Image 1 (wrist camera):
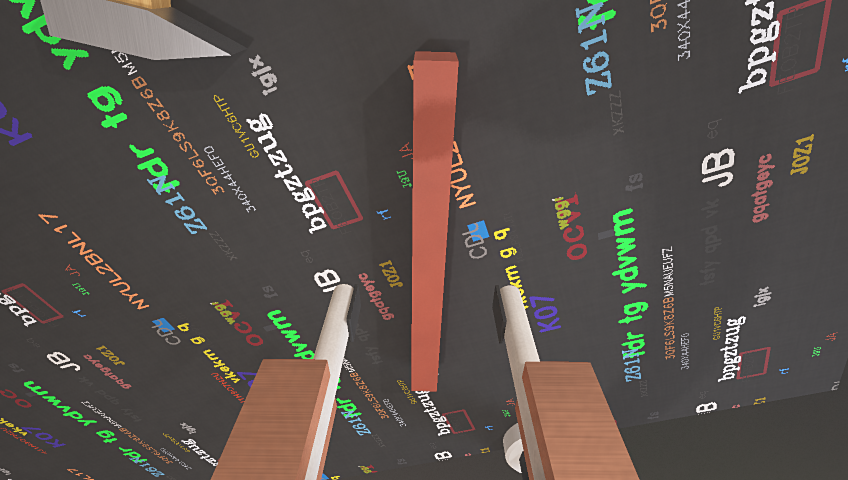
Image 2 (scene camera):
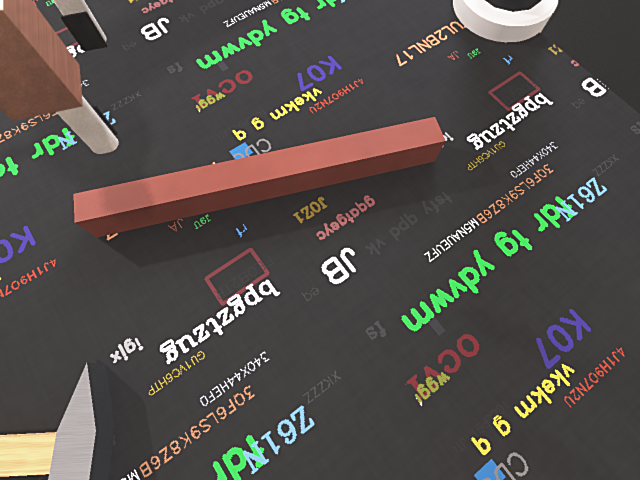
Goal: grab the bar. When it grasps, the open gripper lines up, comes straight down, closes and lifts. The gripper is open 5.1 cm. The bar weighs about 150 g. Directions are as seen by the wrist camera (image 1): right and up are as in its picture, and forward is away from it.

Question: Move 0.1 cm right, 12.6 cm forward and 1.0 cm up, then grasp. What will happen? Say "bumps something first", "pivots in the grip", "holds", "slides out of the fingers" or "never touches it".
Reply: holds

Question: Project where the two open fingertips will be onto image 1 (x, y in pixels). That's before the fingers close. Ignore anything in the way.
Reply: (391, 255) and (463, 256)

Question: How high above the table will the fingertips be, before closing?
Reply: 1.5 cm
